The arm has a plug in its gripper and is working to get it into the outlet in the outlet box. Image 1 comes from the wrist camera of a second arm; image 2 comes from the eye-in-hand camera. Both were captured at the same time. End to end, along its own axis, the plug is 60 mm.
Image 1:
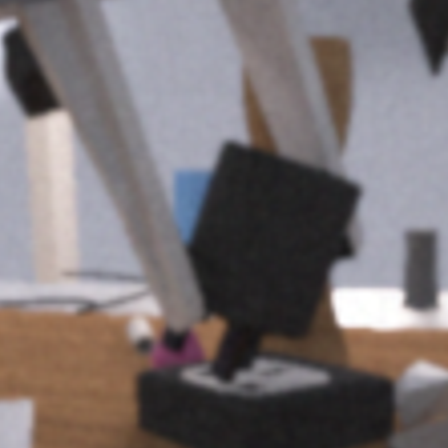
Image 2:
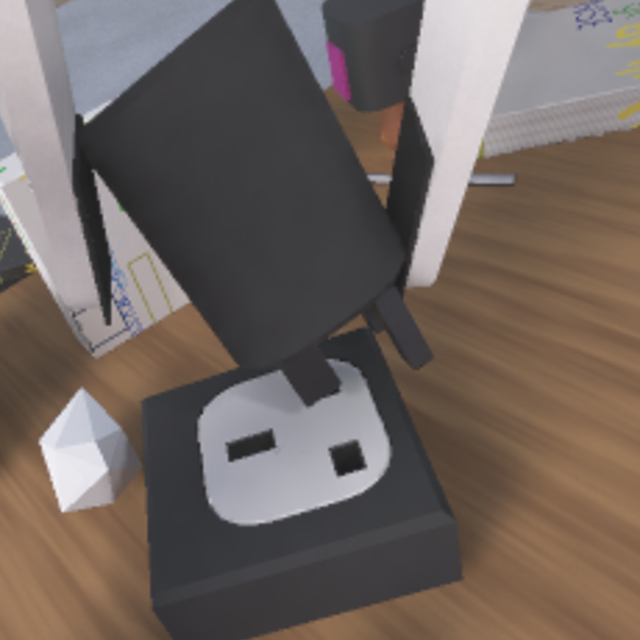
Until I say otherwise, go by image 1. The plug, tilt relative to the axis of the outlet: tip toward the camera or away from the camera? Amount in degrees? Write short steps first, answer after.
If it were straight, the plug would be seen about 78° from end-on
It's seen about 77° from end-on
Its upper end leans 78 - 77 = 1° toward the camera, so its tip points away from the camera
=> away, 1 degree
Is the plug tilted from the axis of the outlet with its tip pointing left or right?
left
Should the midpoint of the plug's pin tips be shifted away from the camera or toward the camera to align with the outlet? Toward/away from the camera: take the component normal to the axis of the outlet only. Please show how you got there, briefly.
Image 1: tip at (218, 367), outlet at (253, 375)
Image 2: tip at (356, 371), outlet at (287, 434)
Let g be the gap along the axis, d the offset away from image 1's camera, and s the offset to the right in image 1
s ≈ -10.0 mm
In image 1 it looks 2.4 mm out along the axis: 0.98 g + 0.22 d = 2.4
In image 2 it looks 7.0 mm out along the axis: 0.75 g - 0.52 d + 0.41 s = 7.0
Solving: g = 5.5 mm, d = -13.5 mm
=> away
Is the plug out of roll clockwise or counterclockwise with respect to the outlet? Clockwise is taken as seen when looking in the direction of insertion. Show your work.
Across its tip, its midline runs from (187, 348) to (252, 387)
Matched to the outlet, that would run from (192, 349) to (246, 387)
So it's rolled about 8° counterclockwise
=> counterclockwise
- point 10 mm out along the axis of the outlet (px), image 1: (252, 342)
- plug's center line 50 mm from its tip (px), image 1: (280, 197)
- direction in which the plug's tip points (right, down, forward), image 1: [-0.32, 0.92, 0.20]
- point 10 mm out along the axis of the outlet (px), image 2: (274, 395)
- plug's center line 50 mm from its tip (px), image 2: (200, 123)
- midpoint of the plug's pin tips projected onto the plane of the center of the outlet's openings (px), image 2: (360, 392)
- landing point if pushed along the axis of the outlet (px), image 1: (219, 386)
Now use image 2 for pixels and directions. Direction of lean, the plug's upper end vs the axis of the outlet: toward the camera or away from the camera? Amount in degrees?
away, 13 degrees
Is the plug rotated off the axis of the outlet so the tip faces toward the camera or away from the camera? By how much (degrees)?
toward, 13 degrees
